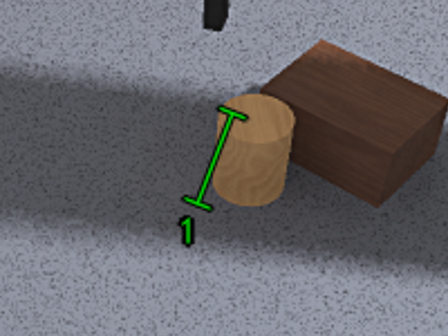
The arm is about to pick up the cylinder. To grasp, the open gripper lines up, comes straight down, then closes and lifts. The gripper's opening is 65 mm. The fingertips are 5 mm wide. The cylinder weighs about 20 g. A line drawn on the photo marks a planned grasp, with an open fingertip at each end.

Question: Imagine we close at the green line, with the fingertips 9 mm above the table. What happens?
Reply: A finger catches its edge, and pushes it aside.
